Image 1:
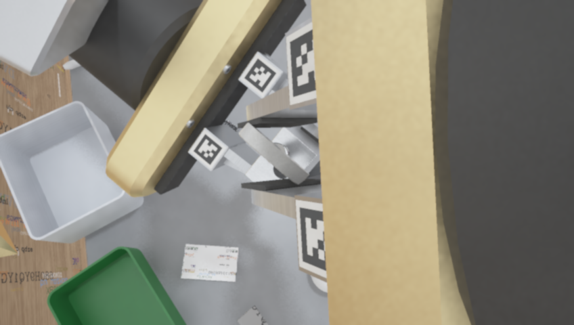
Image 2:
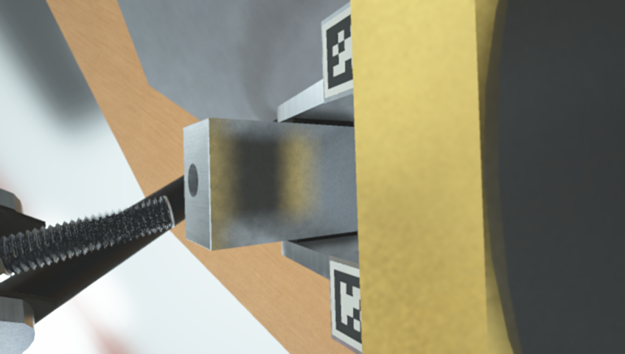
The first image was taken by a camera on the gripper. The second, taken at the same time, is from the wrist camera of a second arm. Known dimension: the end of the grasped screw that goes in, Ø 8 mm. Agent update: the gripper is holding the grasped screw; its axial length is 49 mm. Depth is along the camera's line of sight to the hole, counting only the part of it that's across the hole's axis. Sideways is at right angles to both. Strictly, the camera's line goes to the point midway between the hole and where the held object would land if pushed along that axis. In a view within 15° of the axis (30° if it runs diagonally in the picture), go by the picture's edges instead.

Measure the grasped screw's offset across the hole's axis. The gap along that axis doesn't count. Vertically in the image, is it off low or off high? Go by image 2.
Low
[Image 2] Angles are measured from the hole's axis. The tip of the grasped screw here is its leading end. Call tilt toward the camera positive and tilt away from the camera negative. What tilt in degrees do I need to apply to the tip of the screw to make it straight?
-7°
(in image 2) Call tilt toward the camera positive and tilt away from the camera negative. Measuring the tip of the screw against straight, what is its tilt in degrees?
+7°
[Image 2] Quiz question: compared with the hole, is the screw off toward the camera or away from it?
Toward it
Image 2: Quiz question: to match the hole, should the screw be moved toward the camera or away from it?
Away from it
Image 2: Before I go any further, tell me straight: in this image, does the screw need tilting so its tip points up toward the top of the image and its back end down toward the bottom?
No
